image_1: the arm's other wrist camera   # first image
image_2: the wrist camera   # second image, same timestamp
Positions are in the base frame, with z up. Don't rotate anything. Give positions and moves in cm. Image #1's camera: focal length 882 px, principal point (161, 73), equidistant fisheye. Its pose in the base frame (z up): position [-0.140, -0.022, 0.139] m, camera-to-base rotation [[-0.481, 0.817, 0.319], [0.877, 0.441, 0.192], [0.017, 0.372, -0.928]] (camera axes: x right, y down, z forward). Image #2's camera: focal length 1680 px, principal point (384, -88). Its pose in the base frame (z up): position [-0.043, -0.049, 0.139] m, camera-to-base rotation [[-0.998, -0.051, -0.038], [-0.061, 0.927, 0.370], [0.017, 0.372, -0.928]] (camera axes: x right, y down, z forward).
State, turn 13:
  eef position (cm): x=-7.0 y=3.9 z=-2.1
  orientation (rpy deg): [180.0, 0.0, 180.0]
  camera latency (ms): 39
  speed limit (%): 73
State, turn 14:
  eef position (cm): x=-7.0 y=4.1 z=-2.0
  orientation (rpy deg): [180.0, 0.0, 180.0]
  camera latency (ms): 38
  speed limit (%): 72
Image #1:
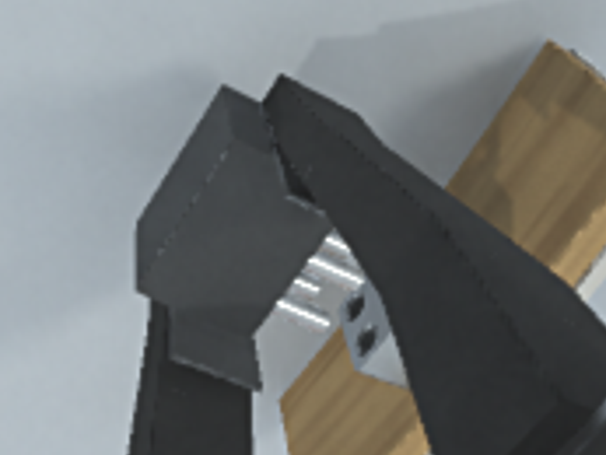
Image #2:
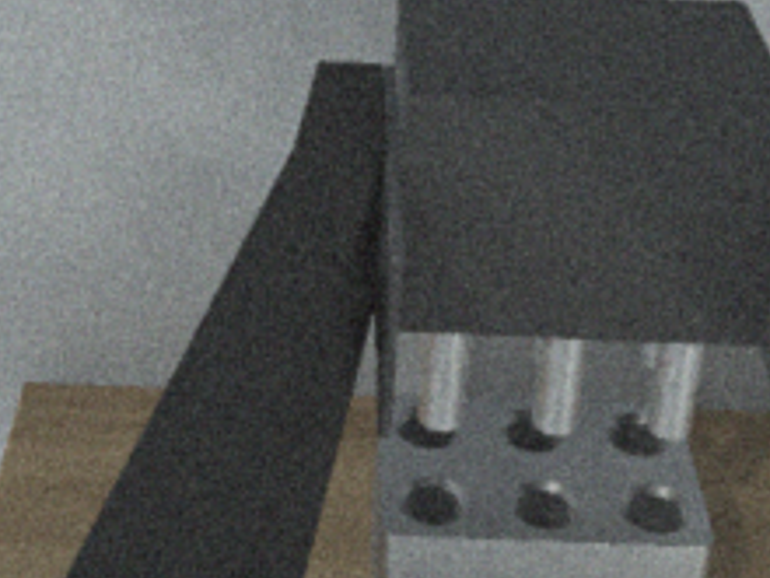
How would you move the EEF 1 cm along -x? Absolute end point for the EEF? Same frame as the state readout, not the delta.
x=-8.0 y=4.1 z=-2.0
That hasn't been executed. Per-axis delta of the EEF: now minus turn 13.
x=0.0 y=0.2 z=0.1
